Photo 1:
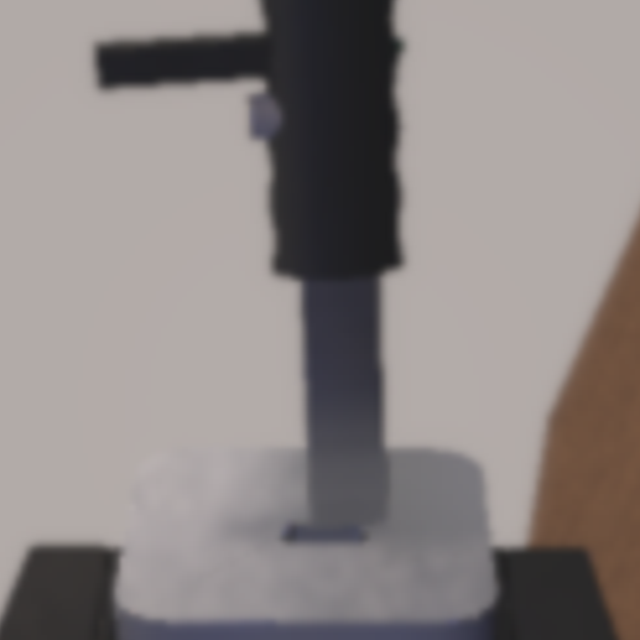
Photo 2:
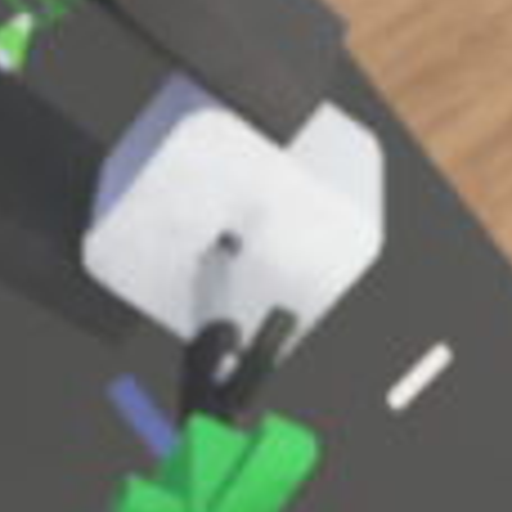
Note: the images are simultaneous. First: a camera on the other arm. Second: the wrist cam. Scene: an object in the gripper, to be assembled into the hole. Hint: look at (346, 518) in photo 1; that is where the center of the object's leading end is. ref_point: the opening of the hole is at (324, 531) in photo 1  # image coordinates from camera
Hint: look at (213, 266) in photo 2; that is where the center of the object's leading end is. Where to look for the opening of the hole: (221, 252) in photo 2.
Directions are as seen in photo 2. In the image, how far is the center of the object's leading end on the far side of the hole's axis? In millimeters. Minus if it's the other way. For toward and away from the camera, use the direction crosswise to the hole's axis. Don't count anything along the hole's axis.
1

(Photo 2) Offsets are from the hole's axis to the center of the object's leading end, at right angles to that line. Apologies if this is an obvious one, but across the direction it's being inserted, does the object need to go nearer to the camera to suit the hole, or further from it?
nearer

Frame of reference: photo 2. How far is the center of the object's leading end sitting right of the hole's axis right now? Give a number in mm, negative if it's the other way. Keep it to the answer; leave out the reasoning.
-1

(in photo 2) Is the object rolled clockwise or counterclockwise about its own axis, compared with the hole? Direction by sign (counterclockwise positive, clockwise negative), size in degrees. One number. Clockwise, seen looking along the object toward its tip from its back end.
7.6

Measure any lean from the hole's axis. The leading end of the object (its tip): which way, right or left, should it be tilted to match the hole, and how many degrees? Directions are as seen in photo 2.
Right, 3.1°
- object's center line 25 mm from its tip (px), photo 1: (330, 67)
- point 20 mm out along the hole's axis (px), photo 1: (322, 182)
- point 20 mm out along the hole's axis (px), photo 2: (206, 372)
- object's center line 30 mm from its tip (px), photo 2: (210, 459)
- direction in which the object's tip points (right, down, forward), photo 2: [0.01, -0.54, 0.84]
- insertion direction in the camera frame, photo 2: [0.06, -0.54, 0.84]
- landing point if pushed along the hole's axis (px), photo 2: (214, 262)
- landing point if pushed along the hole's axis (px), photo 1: (346, 530)

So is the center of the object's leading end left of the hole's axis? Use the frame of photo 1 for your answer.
no

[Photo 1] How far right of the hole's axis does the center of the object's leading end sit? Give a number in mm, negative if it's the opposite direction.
1
